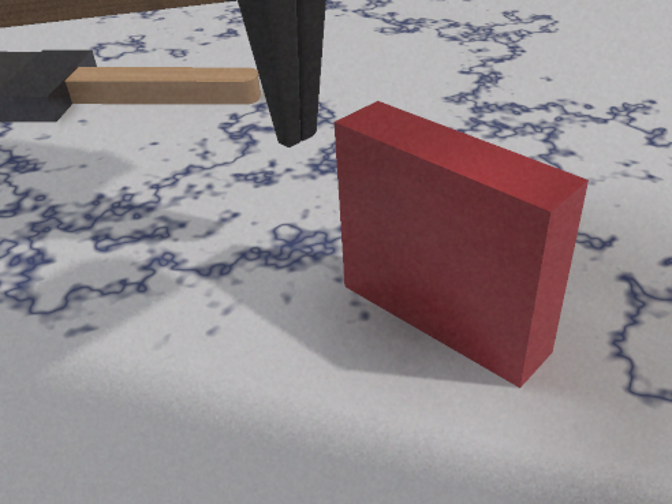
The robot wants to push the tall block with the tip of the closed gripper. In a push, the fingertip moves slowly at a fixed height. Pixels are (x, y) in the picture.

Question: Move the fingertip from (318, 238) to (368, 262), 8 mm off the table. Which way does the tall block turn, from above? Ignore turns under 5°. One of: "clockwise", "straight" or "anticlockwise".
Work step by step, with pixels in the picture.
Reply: In the picture, it goes mostly right.
The center of mass is at (447, 241). Projected to the push's height, it's at (444, 299).
The push's line passes through the center of mass.
Pushing right, through the center of mass, slides it with almost no turn.
Answer: straight
